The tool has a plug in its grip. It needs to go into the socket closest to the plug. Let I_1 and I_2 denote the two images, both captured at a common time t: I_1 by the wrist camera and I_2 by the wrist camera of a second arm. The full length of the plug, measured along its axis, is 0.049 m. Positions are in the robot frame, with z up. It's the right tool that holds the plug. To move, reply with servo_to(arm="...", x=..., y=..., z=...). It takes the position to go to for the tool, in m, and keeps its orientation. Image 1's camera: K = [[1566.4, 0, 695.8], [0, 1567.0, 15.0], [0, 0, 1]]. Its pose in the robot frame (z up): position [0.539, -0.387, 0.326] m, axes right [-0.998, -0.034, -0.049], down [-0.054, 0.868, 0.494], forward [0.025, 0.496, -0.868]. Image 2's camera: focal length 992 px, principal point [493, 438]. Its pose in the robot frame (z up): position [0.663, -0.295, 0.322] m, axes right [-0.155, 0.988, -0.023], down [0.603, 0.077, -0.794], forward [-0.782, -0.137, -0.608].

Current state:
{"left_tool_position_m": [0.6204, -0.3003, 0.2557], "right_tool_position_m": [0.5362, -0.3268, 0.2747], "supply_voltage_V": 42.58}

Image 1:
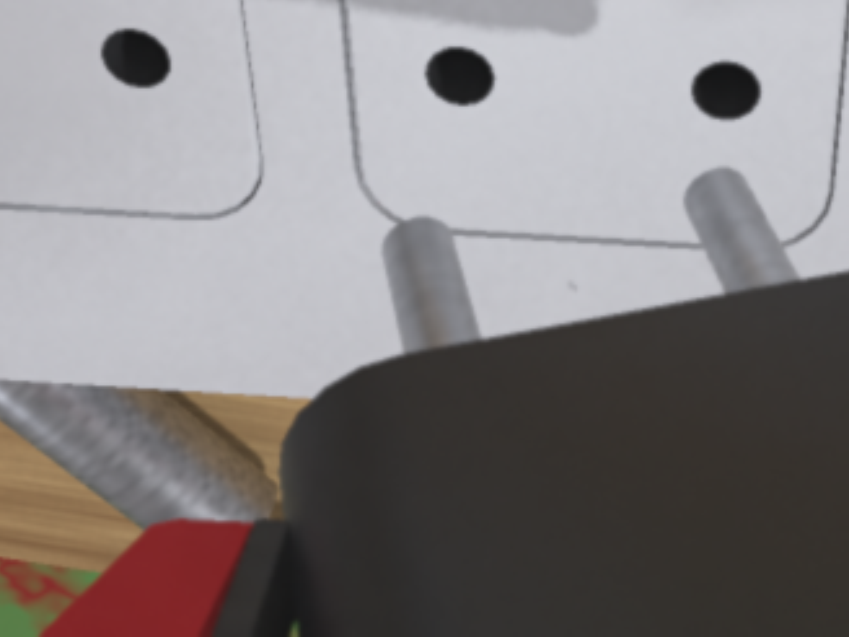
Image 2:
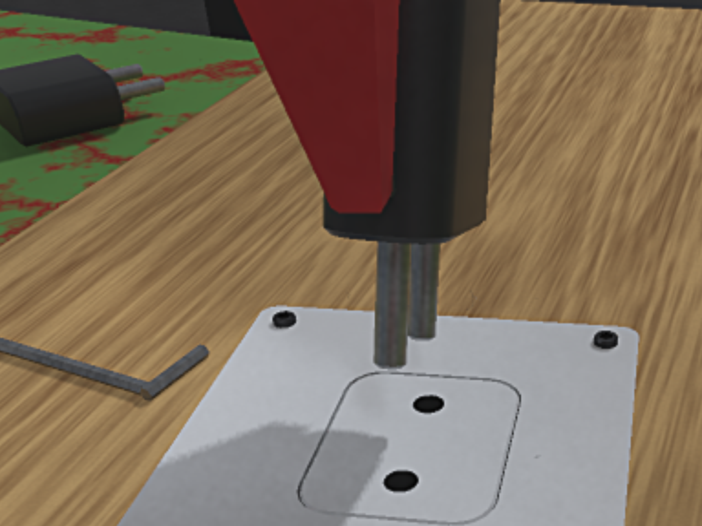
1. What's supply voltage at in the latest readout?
42.58 V

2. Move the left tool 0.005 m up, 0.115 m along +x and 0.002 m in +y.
servo_to(arm="left", x=0.7354, y=-0.2983, z=0.2607)

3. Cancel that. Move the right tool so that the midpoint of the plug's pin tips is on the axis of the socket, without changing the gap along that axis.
servo_to(arm="right", x=0.5364, y=-0.3266, z=0.2747)
